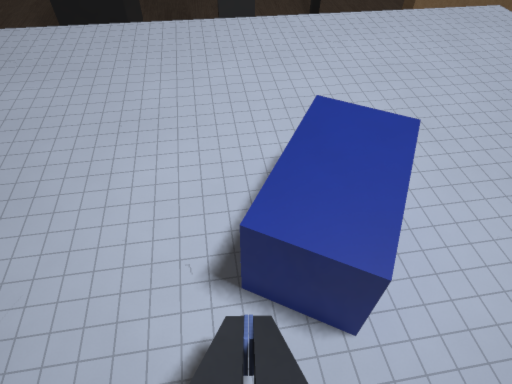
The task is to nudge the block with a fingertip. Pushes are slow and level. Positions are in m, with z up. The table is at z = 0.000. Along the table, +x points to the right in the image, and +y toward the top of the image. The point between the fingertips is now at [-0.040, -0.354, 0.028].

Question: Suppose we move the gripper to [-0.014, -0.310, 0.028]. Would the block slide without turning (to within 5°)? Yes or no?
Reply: Yes

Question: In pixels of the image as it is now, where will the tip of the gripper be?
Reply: [306, 232]

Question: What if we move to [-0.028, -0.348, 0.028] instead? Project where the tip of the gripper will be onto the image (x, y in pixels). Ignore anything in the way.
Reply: [278, 314]

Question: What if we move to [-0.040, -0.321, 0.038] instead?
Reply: [249, 240]
